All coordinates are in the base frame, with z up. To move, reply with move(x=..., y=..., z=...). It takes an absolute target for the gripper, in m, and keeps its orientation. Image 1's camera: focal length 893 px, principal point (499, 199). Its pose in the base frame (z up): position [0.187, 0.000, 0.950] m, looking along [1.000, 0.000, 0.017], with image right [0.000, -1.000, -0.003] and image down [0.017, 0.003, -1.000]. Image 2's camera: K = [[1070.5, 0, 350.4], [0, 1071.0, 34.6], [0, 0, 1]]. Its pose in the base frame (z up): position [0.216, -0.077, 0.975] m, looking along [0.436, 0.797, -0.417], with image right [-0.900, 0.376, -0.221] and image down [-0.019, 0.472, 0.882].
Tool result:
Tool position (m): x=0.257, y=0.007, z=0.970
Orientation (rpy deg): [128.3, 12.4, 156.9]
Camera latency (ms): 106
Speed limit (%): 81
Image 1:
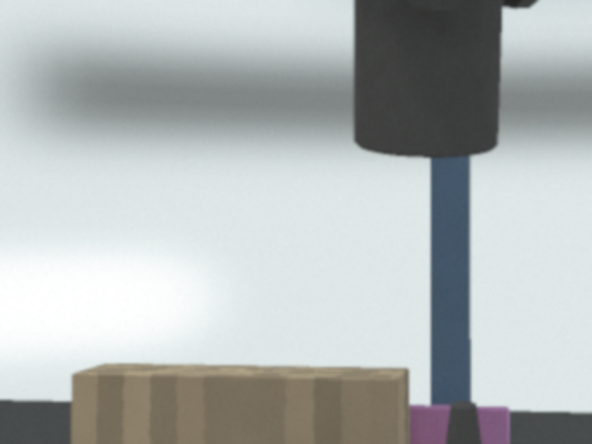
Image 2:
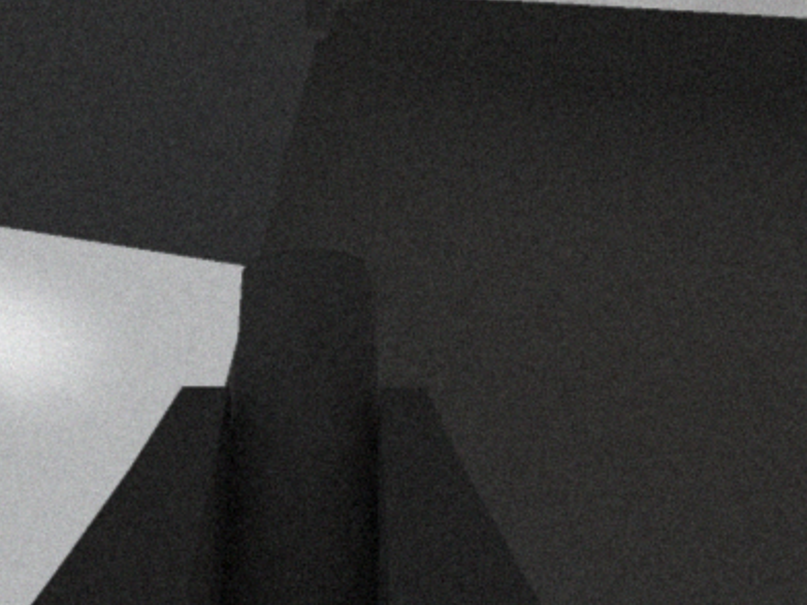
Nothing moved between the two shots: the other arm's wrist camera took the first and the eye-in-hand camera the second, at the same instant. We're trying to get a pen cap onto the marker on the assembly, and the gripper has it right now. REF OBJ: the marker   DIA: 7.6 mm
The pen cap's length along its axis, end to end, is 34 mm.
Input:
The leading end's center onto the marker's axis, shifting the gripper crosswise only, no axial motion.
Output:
move(x=0.259, y=0.004, z=0.970)

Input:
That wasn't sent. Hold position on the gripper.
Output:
move(x=0.257, y=0.007, z=0.970)
